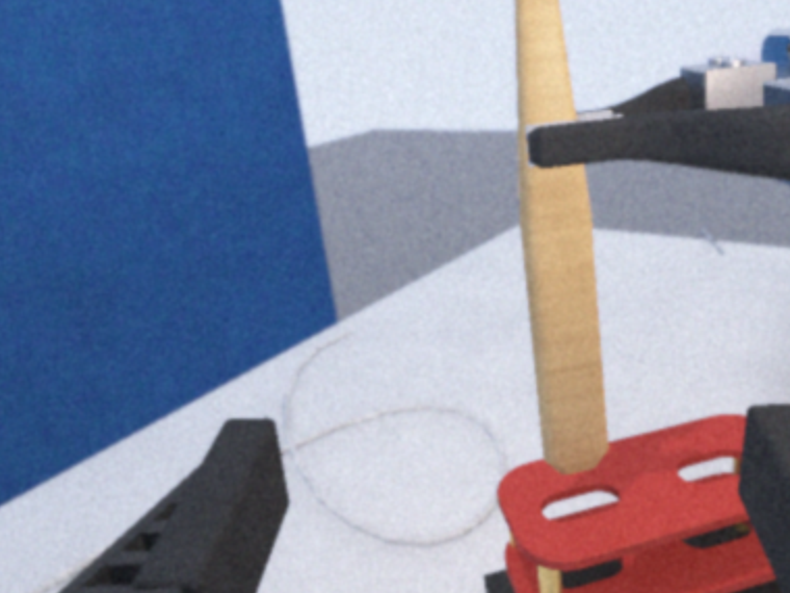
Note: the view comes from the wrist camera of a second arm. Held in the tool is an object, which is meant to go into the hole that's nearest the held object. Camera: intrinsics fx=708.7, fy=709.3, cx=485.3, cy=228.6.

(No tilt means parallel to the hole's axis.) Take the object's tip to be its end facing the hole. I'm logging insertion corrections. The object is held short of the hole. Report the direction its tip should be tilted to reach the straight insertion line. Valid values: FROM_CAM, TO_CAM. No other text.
FROM_CAM
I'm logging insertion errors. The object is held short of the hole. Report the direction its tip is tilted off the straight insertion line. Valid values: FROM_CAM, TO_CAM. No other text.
TO_CAM
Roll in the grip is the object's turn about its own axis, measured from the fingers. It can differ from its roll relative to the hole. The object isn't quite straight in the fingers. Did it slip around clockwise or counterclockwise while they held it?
It slipped around counterclockwise, 8.2 degrees.
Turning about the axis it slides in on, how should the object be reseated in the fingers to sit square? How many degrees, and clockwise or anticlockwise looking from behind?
8.2 degrees clockwise
